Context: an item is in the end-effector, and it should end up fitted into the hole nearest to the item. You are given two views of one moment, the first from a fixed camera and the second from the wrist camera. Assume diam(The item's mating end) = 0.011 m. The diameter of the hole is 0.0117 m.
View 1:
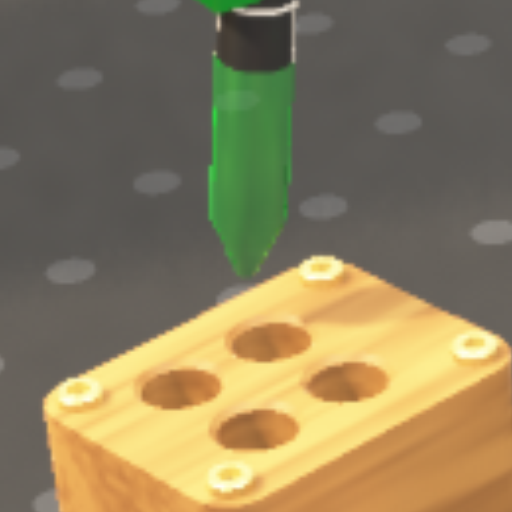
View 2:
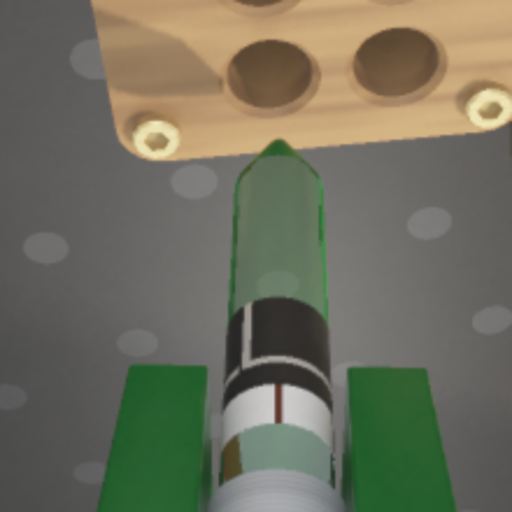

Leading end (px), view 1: [246, 272]
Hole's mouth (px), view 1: [271, 337]
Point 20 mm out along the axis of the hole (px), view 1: [257, 217]
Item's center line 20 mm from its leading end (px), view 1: [250, 155]
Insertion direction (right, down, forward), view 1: [0.06, 0.84, 0.53]
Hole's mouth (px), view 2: [269, 79]
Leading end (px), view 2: [279, 147]
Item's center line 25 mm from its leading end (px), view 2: [278, 268]
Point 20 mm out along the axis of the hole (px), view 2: [280, 179]
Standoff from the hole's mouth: 9.6 mm
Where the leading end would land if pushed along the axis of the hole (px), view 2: [274, 101]
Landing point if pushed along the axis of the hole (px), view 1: [252, 329]

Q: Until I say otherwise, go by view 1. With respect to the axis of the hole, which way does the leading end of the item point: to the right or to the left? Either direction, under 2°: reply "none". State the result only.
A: Left

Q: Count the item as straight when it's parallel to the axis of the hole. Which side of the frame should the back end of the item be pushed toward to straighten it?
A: Left

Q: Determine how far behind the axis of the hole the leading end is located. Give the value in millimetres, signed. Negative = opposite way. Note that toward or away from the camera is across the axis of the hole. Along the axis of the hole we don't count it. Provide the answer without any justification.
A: 2.9

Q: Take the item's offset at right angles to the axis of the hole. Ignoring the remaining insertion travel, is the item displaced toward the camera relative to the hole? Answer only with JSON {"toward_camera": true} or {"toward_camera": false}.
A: {"toward_camera": false}

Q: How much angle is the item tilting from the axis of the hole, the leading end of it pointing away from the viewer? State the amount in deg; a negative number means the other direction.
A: 4

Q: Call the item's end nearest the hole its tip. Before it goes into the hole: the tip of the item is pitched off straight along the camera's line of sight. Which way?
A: Away from the lens

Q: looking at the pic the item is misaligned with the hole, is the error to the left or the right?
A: to the left

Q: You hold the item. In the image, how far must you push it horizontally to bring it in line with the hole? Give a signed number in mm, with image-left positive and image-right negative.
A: -2.6 mm

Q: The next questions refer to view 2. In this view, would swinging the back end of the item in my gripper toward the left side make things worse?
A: Yes

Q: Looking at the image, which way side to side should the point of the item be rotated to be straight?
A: Left
